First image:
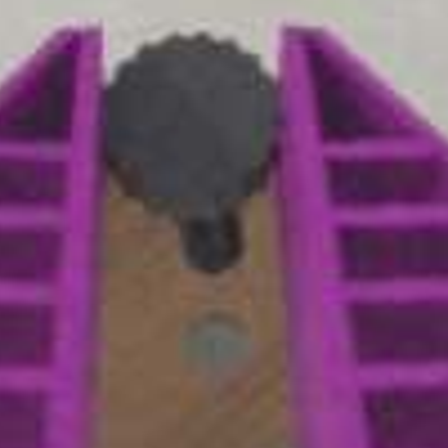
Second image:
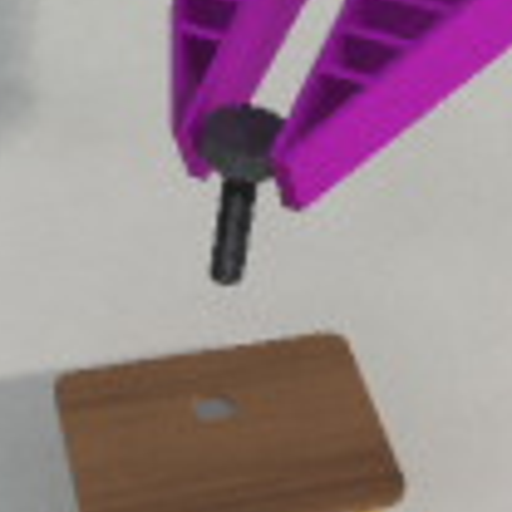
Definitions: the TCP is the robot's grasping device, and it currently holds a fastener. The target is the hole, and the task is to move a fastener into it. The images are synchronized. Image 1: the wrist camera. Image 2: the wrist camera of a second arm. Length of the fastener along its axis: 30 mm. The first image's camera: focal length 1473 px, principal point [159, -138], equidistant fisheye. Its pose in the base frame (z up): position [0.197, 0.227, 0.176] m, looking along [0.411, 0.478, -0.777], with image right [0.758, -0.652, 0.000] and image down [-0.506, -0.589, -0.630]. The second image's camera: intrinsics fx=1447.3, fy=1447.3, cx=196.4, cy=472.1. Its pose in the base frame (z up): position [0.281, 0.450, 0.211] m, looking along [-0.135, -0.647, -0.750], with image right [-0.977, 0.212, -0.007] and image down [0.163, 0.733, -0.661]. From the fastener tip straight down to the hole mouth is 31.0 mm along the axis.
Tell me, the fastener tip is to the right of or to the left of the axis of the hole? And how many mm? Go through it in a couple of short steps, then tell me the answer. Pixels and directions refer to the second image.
Tip at [225, 275], hole at [212, 405]
Gap along the axis ≈ 31.0 mm
Pushed straight in, it lands at [224, 402]
Its miss has a component of 11.7 px to the right
Scale that way ≈ 5.37 px/mm
Offset = 11.7 / 5.37 = 2.2 mm
So: 2.2 mm right
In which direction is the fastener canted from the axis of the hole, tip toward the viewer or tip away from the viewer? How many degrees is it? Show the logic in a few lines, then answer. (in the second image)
Tip at [225, 275]
20 mm back along its center line: [240, 179]
If it were straight, that would be at [226, 180]
The difference has a component of 1.2 px away from the viewer
At about 3.86 px/mm, that's 1.2 / 3.86 = 0.3 mm
Its upper end leans asin(0.3 / 20) = 1° that way, so its tip points toward the viewer
So: 1° toward
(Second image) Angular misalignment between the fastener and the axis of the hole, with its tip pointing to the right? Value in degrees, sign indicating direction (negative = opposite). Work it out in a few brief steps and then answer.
Tip at [225, 275]
20 mm back along its center line: [240, 179]
If it were straight, that would be at [226, 180]
The difference has a component of 14.1 px to the right
At about 6.25 px/mm, that's 14.1 / 6.25 = 2.3 mm
Its upper end leans asin(2.3 / 20) = 7° that way, so its tip points to the left
So: -7
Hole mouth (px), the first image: [218, 344]
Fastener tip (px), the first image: [212, 246]
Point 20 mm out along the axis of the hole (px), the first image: [225, 276]
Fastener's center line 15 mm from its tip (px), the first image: [202, 186]
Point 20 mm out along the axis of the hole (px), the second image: [212, 326]
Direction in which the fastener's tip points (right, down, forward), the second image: [-0.11, 0.67, 0.74]
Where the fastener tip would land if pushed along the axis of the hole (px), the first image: [203, 357]
